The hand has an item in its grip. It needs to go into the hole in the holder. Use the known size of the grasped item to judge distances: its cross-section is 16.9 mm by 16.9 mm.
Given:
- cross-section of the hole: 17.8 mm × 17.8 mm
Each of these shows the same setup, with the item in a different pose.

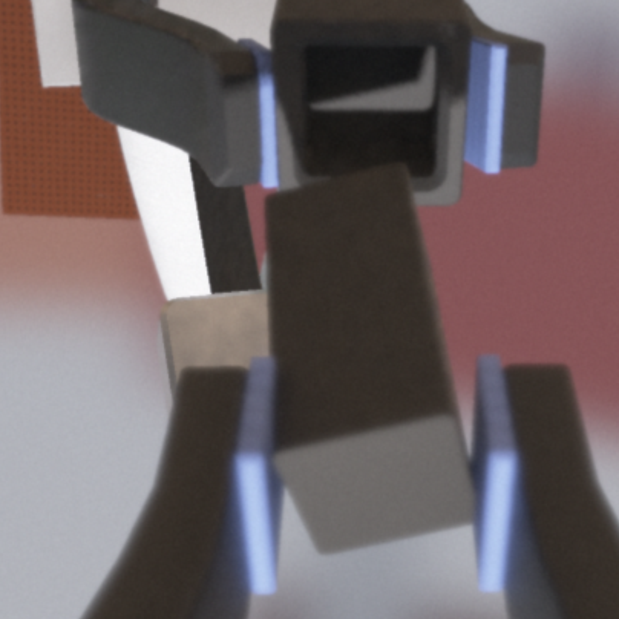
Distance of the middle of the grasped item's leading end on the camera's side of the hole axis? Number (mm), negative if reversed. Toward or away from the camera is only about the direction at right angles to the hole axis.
-7.1

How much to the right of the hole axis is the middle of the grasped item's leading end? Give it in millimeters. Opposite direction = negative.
-2.3

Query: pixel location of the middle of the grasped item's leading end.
(350, 235)

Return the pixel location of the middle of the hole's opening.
(370, 118)

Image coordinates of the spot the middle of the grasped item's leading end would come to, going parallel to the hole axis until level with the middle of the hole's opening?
(352, 169)

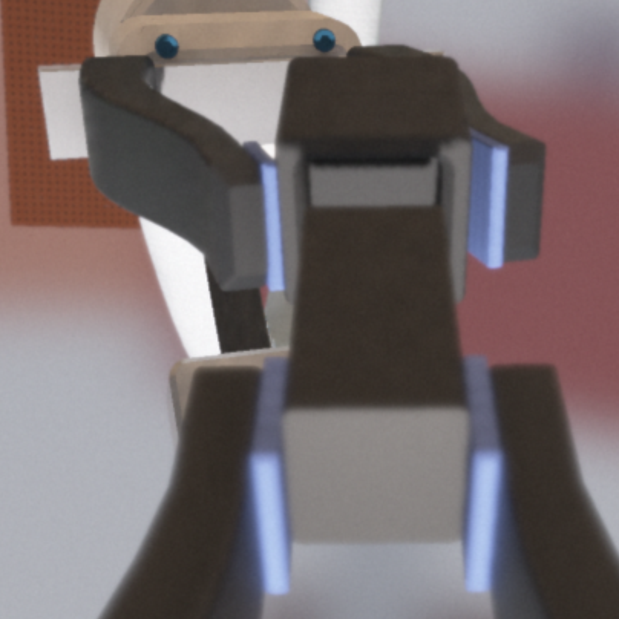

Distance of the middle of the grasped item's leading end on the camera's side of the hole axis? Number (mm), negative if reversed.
0.0

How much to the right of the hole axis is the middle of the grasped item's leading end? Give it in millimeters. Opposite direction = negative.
0.0

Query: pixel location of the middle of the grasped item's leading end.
(374, 268)

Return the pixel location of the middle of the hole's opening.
(374, 226)

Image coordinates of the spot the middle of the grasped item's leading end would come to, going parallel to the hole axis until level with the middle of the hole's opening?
(374, 226)

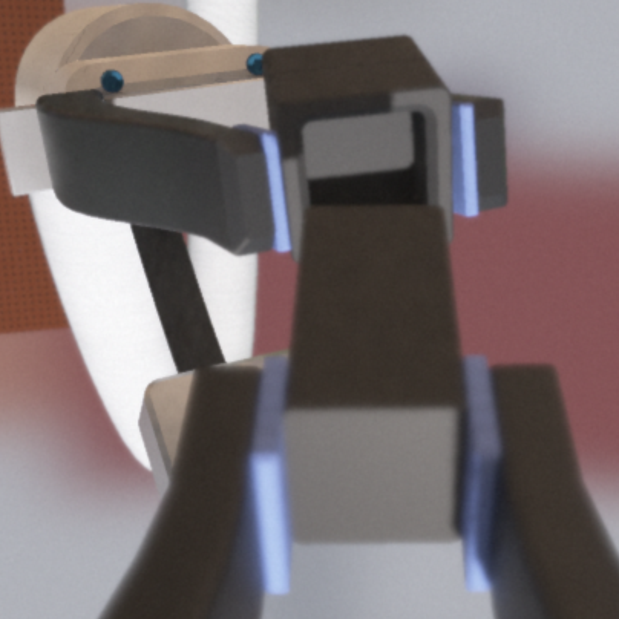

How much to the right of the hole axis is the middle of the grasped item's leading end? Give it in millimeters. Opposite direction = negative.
-3.6

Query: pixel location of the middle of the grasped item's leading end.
(374, 268)

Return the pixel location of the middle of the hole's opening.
(369, 179)

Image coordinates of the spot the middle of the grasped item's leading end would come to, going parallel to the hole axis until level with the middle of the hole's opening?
(344, 183)

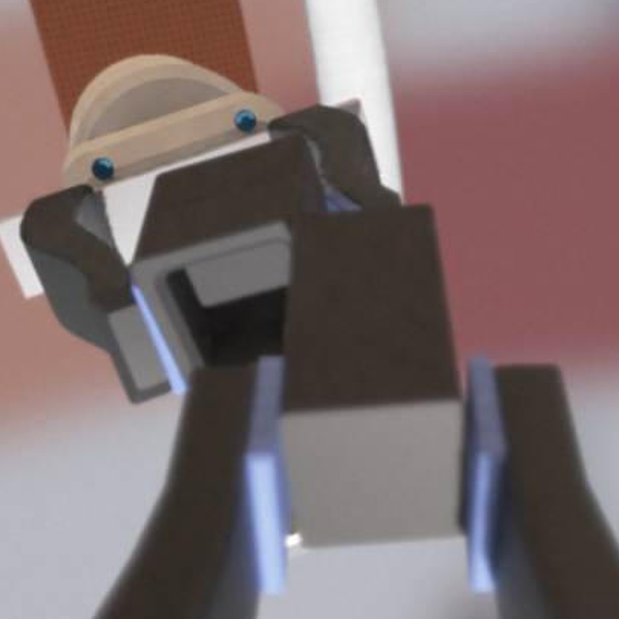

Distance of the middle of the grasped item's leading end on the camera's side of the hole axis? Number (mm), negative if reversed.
14.7

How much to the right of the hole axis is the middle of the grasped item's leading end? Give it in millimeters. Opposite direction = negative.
16.0

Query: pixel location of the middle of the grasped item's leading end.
(368, 270)

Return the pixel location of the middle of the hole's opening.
(245, 315)

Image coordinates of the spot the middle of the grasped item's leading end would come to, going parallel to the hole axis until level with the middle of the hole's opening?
(364, 225)

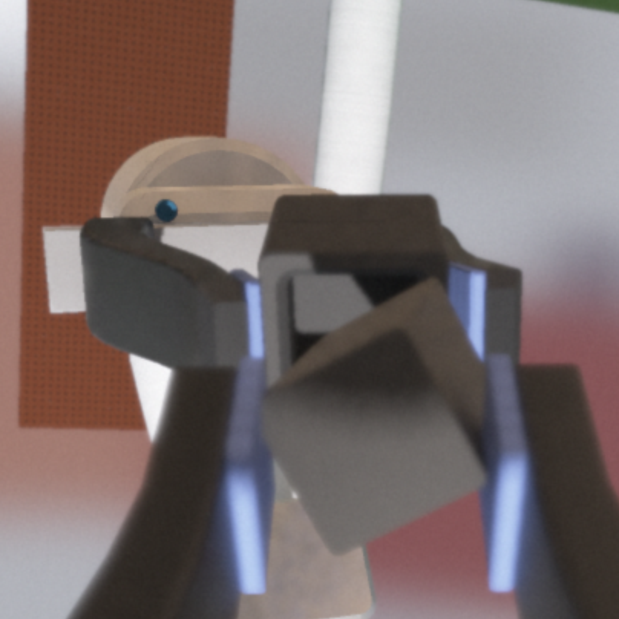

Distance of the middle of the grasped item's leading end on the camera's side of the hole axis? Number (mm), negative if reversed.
-0.4

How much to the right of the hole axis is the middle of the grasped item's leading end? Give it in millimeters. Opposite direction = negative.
7.1

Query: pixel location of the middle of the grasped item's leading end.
(409, 364)

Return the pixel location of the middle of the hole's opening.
(354, 341)

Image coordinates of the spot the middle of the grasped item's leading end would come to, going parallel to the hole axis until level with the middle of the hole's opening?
(407, 343)

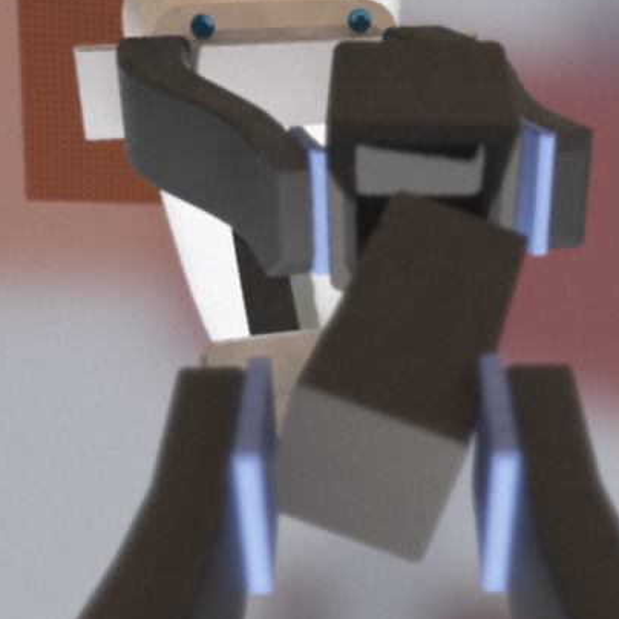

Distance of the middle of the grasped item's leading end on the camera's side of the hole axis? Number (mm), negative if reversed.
-1.2

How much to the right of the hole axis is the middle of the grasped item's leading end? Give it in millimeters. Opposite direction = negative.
2.3

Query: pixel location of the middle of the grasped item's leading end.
(443, 270)

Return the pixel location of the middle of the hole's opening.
(422, 213)

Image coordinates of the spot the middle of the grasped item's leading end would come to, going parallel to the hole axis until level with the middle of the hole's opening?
(439, 220)
